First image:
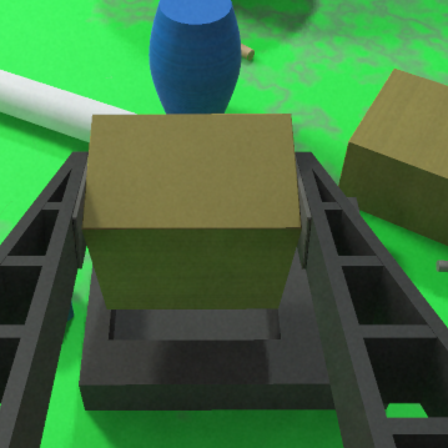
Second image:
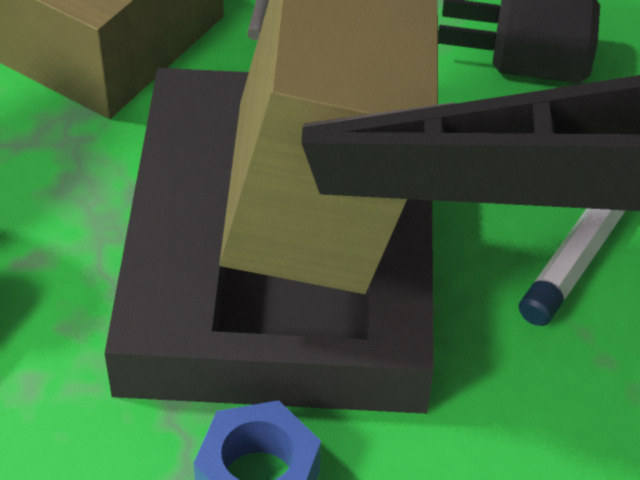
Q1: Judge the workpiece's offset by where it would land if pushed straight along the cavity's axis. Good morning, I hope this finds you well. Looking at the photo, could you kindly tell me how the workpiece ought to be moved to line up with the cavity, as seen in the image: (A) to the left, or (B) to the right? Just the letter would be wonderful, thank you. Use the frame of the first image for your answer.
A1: B
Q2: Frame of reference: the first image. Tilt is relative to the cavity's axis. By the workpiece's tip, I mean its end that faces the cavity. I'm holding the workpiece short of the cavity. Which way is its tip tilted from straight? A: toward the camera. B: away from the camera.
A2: B
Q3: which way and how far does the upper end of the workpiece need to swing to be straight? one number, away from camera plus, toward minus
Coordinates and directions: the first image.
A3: +12.6°
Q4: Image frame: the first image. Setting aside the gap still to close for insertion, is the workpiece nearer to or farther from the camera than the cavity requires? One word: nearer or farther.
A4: nearer
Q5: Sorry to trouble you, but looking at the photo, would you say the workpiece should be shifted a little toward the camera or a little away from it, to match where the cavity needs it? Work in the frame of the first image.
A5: away
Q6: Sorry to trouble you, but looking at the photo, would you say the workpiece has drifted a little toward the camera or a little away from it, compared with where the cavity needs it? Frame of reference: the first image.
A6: toward
